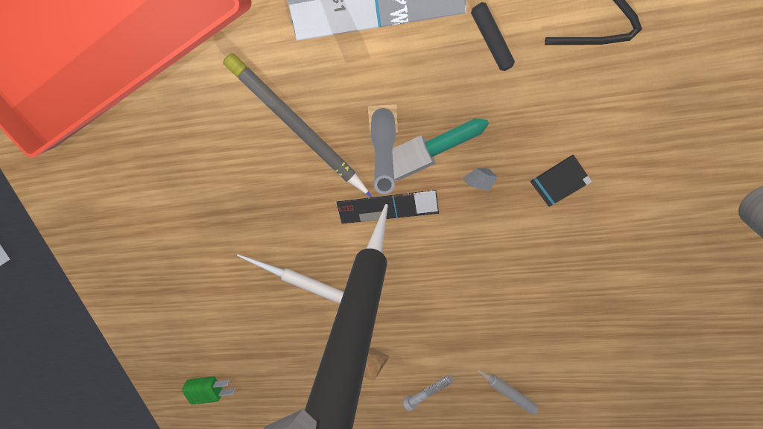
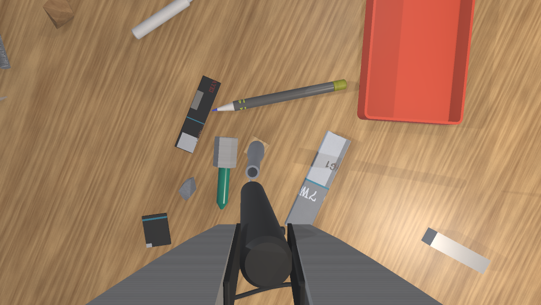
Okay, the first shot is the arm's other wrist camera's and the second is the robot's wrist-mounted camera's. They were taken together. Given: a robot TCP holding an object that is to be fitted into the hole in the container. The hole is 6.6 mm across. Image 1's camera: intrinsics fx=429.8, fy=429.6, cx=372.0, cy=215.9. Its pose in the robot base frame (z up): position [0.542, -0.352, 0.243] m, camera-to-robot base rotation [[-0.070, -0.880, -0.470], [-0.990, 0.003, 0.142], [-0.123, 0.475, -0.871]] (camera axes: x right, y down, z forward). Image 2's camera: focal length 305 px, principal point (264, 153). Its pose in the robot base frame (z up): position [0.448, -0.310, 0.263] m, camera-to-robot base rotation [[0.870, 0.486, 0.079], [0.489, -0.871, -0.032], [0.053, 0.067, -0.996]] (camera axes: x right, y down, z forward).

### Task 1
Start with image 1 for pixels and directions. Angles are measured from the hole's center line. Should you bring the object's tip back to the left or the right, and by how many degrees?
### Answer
The left, 8°

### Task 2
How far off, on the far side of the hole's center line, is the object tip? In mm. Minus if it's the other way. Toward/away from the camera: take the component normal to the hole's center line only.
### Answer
0.5

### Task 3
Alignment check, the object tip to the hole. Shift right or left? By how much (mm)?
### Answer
0.6 mm left

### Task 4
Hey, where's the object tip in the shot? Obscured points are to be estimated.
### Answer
(386, 205)

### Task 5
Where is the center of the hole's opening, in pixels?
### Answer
(384, 184)

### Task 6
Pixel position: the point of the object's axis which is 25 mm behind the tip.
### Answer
(378, 236)

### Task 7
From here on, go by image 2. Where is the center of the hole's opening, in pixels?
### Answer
(252, 172)

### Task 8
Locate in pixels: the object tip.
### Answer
(249, 180)

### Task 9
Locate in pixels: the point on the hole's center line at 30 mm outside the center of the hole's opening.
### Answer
(250, 184)

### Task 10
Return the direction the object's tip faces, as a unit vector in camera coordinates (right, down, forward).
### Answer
[-0.07, -0.05, 1.00]

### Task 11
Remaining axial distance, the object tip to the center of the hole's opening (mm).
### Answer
19.9 mm

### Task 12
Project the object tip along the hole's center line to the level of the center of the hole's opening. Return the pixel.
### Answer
(251, 172)

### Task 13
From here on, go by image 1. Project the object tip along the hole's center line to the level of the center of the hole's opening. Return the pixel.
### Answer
(385, 185)

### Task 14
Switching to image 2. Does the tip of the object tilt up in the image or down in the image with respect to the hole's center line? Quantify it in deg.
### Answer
6 degrees down

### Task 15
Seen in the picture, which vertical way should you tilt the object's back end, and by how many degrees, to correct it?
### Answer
Down, 6°
